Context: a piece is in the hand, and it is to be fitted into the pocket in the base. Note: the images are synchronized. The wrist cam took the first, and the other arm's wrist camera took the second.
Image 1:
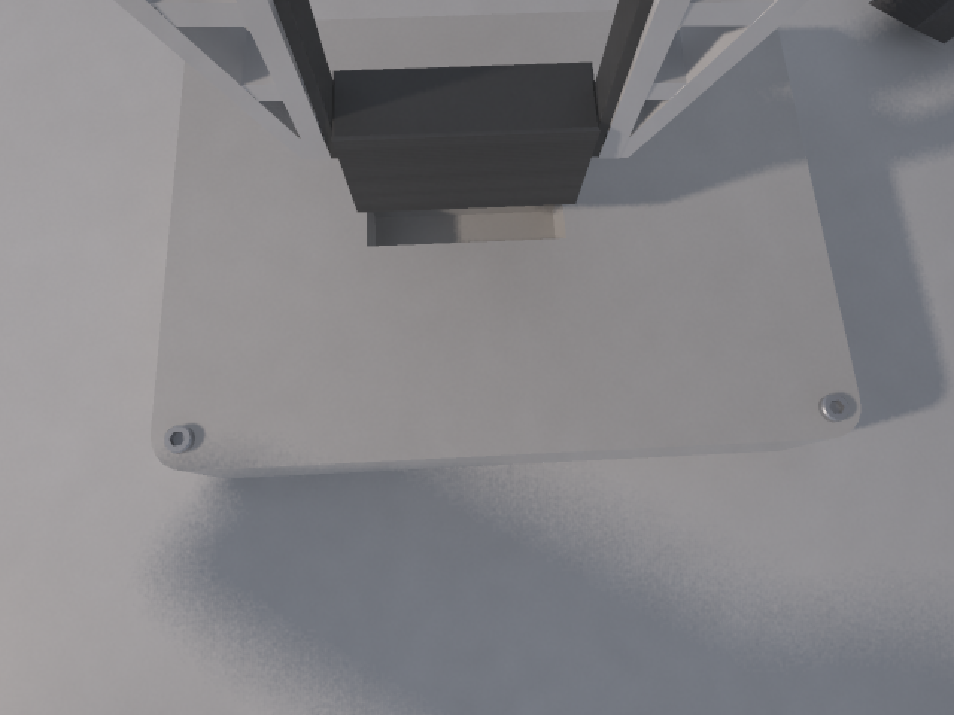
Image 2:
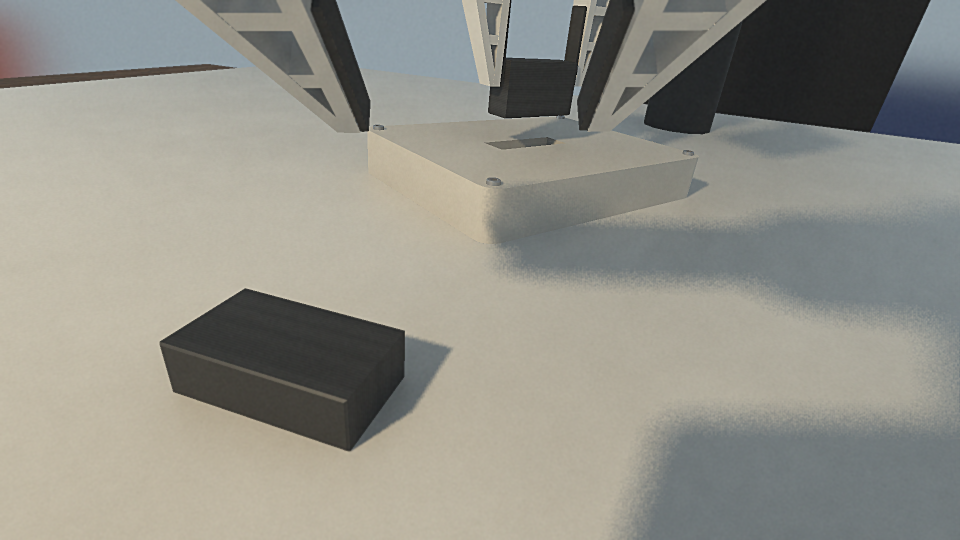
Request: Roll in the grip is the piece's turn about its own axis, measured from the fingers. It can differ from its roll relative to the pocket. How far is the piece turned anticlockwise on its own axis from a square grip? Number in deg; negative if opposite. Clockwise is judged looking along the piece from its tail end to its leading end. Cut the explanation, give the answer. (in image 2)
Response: 2.2

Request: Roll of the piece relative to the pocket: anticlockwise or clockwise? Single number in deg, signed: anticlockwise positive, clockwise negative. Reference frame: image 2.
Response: 0.0

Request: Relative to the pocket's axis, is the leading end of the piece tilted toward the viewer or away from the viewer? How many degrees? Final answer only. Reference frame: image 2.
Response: 0.0°

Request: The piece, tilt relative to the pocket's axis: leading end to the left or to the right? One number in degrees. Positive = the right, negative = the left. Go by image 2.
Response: 0.0

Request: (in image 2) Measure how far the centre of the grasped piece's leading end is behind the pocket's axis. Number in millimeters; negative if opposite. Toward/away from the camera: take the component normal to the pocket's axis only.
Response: 0

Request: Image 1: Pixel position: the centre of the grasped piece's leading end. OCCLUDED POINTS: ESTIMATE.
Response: [465, 179]

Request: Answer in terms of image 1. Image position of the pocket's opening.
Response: [465, 213]

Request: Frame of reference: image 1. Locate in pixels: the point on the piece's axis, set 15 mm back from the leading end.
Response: [465, 128]

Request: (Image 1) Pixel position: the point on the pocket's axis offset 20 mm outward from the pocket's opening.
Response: [464, 156]

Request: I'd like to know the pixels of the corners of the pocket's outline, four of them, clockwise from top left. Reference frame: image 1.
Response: [366, 188], [560, 181], [566, 238], [366, 246]

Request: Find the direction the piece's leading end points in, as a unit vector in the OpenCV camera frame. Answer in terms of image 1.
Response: [-0.01, 0.27, 0.96]

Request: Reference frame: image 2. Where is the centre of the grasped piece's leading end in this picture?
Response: [529, 114]

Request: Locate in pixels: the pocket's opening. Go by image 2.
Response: [526, 142]

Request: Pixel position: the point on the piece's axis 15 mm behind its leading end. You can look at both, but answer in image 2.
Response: [534, 78]

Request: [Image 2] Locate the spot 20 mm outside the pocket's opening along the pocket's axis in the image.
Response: [532, 96]

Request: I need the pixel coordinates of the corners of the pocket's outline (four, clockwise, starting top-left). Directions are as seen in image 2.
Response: [484, 142], [547, 137], [566, 143], [501, 149]

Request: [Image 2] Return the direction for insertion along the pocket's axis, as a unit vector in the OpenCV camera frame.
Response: [-0.08, 0.88, 0.47]

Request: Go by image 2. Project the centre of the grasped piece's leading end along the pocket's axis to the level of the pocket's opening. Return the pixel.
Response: [526, 142]

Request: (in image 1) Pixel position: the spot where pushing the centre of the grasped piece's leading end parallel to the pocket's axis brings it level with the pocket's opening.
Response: [465, 212]
